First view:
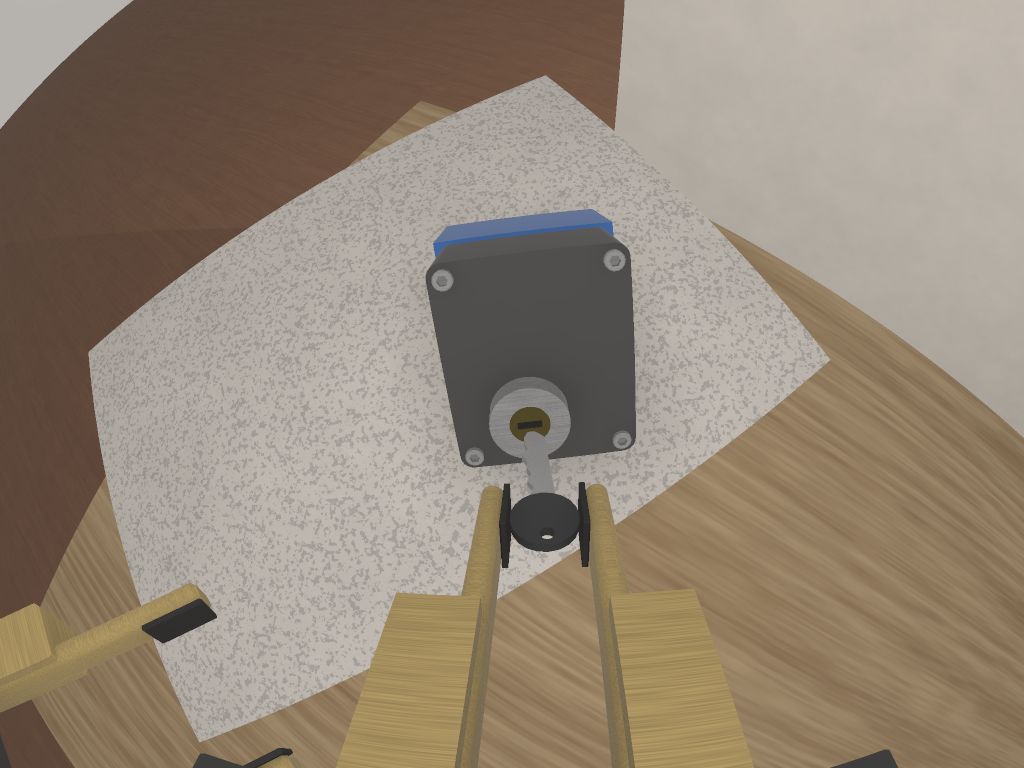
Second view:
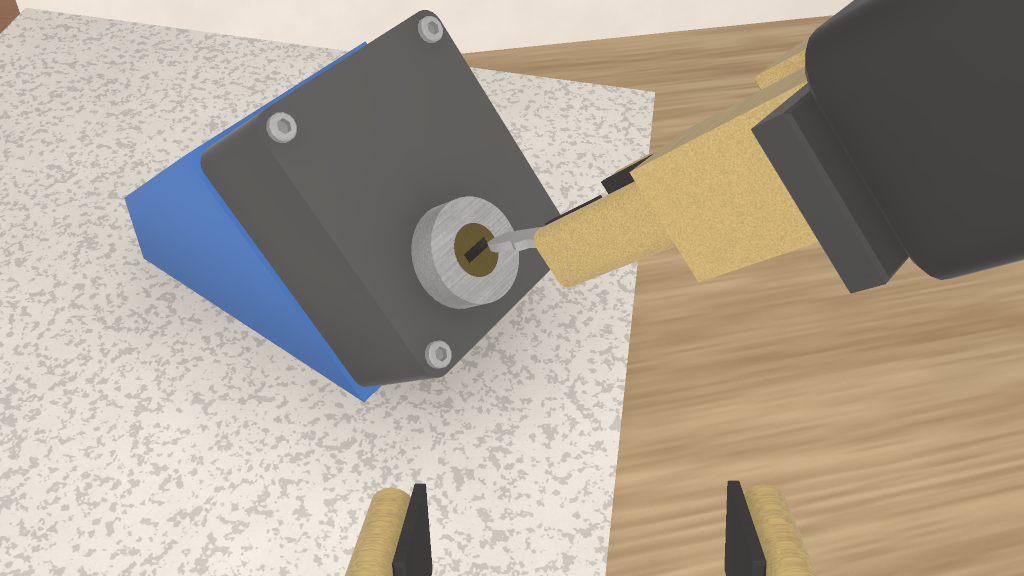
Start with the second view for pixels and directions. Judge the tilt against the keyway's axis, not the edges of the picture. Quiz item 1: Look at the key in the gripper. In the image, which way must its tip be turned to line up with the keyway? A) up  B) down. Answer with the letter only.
B
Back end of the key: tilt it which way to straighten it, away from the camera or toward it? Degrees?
Toward the camera, 5°
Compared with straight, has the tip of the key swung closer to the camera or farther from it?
closer
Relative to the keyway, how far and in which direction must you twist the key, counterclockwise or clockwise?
Twist it 5° counterclockwise.
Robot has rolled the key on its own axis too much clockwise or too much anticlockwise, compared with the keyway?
clockwise
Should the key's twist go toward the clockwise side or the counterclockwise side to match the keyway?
counterclockwise
